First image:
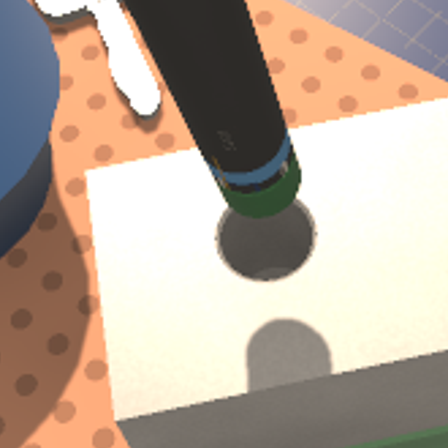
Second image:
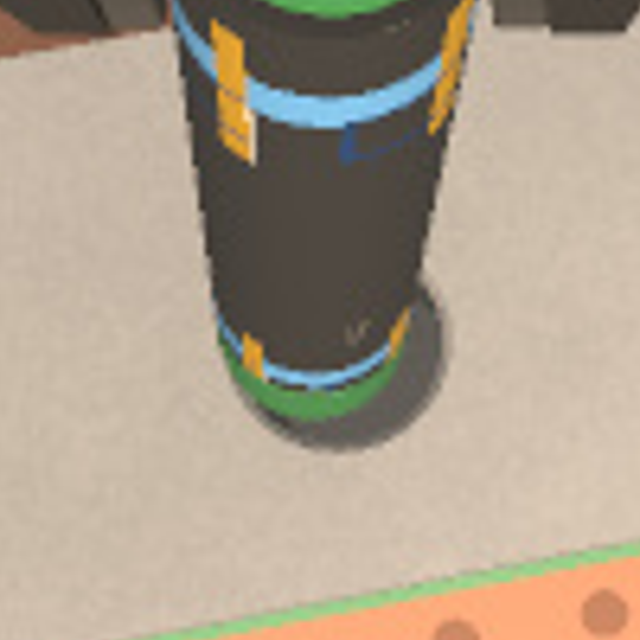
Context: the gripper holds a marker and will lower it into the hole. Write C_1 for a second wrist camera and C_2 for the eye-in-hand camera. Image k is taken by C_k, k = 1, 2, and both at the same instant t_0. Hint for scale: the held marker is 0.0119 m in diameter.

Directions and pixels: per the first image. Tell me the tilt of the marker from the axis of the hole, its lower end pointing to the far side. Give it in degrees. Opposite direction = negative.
5

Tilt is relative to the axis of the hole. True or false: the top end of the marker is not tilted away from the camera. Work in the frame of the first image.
True

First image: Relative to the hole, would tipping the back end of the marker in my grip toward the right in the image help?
Yes

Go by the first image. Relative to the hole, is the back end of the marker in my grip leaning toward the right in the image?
No

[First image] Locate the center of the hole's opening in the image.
(265, 235)

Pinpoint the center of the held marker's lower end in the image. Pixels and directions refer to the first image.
(261, 181)

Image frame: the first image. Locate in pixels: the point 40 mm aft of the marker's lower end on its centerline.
(205, 46)

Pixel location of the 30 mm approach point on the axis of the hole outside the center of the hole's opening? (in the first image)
(250, 135)

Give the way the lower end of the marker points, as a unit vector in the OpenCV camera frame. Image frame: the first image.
[0.15, 0.47, 0.87]

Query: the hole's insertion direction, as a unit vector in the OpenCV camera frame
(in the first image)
[0.06, 0.56, 0.83]

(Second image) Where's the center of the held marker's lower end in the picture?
(312, 329)

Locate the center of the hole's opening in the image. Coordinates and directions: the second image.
(337, 339)

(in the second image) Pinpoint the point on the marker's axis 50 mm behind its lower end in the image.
(319, 119)

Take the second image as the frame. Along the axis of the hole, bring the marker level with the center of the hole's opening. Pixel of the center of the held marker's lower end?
(330, 349)

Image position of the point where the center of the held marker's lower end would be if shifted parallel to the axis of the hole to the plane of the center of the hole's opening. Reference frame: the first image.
(269, 230)

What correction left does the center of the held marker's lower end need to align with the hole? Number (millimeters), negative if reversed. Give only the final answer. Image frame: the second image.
0
